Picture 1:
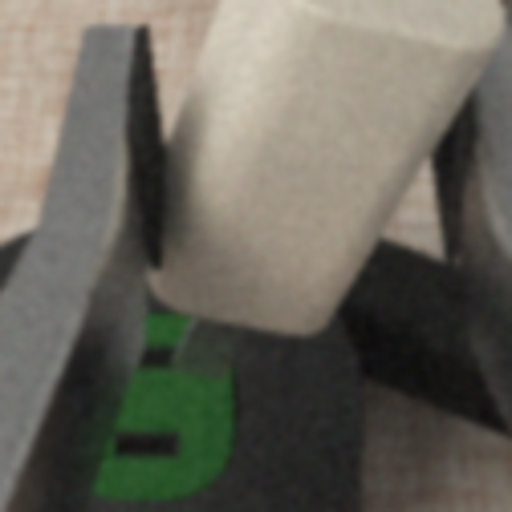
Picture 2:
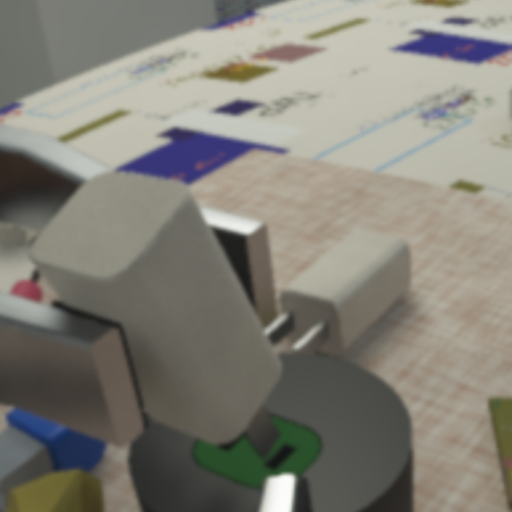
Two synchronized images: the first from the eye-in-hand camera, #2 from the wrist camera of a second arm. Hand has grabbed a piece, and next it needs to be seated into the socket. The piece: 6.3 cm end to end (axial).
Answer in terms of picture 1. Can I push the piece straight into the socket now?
Not yet. Swing the piece's upper end 19° left and 3° away from the camera, pivoting on its tip. Move the piece 7.4 mm left and 2.9 mm toward the camera. Then guide it straight in.
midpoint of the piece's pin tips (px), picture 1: (197, 327)
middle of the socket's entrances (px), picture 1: (148, 399)
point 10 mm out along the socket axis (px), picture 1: (140, 355)
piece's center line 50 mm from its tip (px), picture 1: (337, 43)
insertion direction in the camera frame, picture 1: [0.12, 0.71, 0.69]
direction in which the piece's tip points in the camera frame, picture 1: [-0.22, 0.68, 0.70]
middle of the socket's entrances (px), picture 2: (256, 447)
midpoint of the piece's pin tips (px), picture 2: (245, 437)
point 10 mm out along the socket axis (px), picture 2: (250, 411)
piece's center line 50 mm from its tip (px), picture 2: (140, 274)
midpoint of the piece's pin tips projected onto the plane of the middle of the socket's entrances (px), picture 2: (252, 472)
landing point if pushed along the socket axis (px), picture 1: (203, 371)

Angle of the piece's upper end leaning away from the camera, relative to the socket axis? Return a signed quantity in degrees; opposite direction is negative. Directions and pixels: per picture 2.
-14
